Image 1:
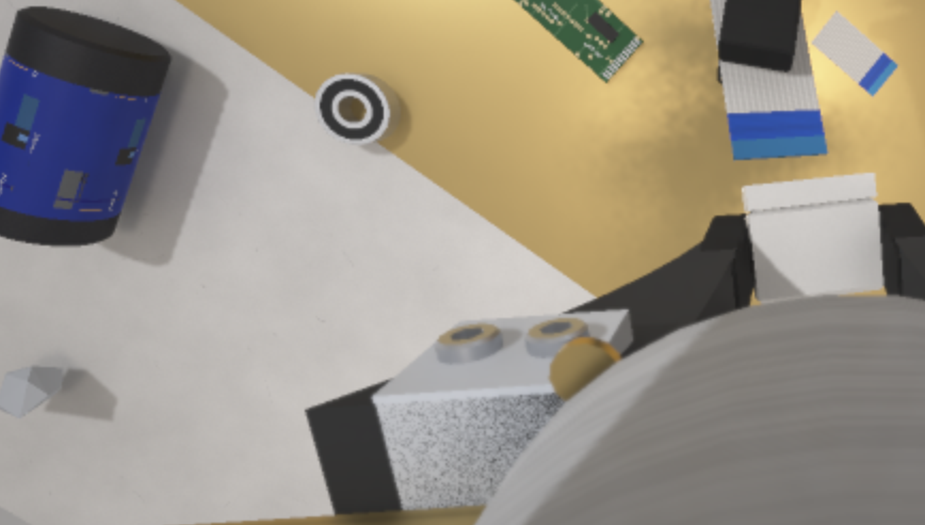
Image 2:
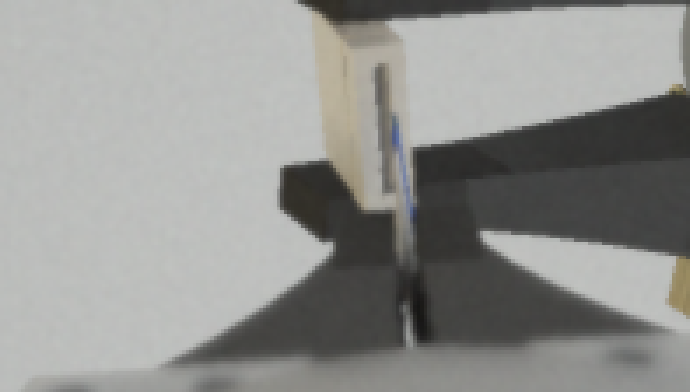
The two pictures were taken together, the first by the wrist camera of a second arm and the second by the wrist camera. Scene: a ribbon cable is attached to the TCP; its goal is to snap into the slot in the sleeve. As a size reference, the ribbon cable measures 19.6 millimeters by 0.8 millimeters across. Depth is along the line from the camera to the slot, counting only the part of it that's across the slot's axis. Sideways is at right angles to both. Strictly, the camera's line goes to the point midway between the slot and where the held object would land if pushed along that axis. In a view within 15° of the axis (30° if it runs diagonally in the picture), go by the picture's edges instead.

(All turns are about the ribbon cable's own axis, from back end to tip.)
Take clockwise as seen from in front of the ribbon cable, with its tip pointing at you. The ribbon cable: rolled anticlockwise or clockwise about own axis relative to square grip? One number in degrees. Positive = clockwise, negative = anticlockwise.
5
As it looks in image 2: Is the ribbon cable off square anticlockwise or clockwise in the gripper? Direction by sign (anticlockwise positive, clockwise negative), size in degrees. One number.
5
